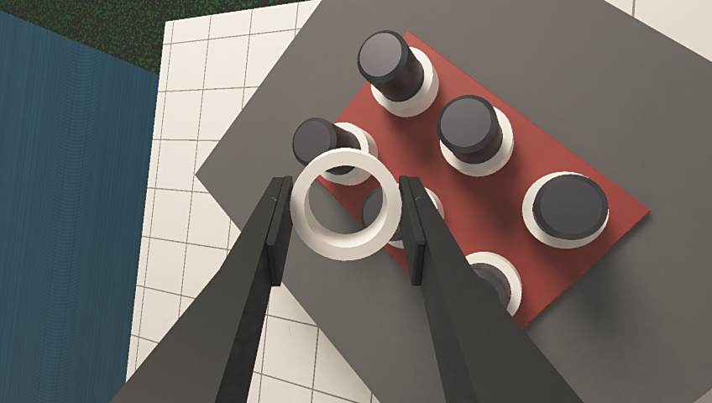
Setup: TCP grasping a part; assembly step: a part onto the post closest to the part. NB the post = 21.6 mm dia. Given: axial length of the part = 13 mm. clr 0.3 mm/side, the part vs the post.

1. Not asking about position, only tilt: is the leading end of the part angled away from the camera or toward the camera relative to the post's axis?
away
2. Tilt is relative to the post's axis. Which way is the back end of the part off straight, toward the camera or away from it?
Toward the camera, by 26°.
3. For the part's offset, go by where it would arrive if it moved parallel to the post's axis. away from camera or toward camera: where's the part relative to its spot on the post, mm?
toward camera, 0.7 mm
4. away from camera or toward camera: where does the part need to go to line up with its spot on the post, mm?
away from camera, 0.7 mm
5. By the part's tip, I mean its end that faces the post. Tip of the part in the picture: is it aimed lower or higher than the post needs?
higher
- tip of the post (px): (384, 213)
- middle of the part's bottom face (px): (345, 198)
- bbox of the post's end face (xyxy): [363, 190, 406, 236]
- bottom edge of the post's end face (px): (381, 236)
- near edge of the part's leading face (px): (395, 199)
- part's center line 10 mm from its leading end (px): (345, 204)
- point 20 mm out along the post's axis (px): (365, 211)
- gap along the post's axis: 38.3 mm
